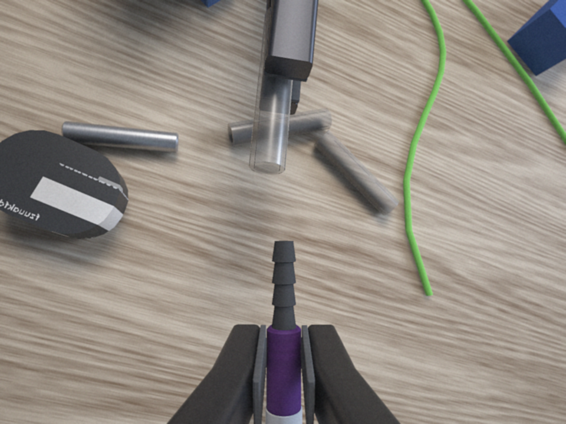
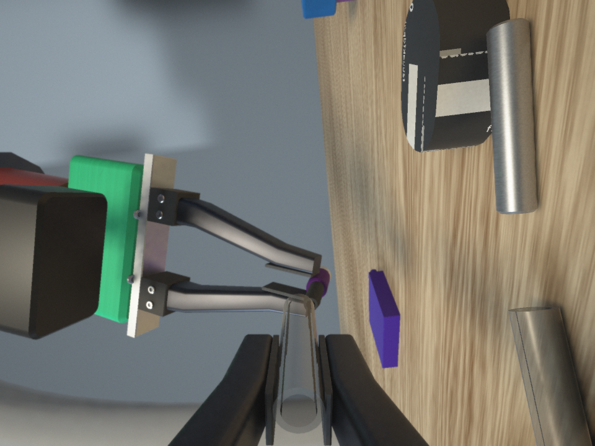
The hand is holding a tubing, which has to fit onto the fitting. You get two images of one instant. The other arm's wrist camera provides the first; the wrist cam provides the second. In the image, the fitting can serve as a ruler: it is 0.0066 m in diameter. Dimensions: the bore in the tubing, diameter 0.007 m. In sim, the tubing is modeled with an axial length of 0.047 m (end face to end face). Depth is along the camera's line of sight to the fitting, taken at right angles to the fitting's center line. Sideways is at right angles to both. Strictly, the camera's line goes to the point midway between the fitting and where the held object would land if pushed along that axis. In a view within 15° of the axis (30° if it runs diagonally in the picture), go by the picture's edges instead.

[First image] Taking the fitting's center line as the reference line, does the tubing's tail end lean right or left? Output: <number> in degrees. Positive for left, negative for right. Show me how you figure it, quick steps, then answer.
Leading end at [266, 169]
20 mm back along its center line: [273, 101]
If it were straight, that would be at [267, 95]
The difference has a component of 6.0 px right
At about 3.63 px/mm, that's 6.0 / 3.63 = 1.7 mm
Its tail end leans asin(1.7 / 20) = 5° that way, so its leading end points left
Final answer: -5
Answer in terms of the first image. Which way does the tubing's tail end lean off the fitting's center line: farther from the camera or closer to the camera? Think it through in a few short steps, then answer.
If it were straight, the tubing would be seen about 100° from end-on
It's seen about 109° from end-on
Its tail end leans 109 - 100 = 9° farther from the camera, so its leading end points closer to the camera
Final answer: farther
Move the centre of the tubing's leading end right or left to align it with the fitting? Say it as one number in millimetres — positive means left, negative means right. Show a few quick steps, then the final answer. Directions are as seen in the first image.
Leading end at [266, 169], fitting at [284, 240]
Gap along the axis ≈ 19.3 mm
Pushed straight on, it lands at [266, 241]
Its miss has a component of 17.4 px left
Scale that way ≈ 3.72 px/mm
Offset = 17.4 / 3.72 = 4.7 mm
Final answer: -4.7
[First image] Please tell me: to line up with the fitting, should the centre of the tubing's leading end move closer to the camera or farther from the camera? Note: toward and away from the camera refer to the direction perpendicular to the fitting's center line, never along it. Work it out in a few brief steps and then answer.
The first image: leading end at [266, 169], fitting at [284, 240]
The second image: leading end at [298, 307], fitting at [310, 304]
Let g be the gap along the axis, d the offset away from the first image's camera, and s the offset to the right in the first image
s ≈ -4.7 mm
In the first image it looks 19.2 mm out along the axis: 1.0 g + 0.03 d = 19.2
In the second image it looks -3.1 mm across the axis (right is positive): 0.98 d + 0.22 s = -3.1
Solving: g = 19.3 mm, d = -2.1 mm
Final answer: farther
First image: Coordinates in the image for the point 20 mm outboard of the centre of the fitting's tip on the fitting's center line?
[284, 168]
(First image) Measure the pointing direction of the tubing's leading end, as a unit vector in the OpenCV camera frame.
[-0.08, 0.98, -0.20]
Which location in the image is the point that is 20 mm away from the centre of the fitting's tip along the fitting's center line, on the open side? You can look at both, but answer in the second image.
[303, 323]
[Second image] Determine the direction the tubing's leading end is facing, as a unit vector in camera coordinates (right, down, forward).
[0.00, -0.19, 0.98]
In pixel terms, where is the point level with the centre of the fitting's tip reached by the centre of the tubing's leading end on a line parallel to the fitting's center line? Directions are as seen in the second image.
[306, 291]
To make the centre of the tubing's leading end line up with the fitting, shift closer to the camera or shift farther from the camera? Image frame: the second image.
farther
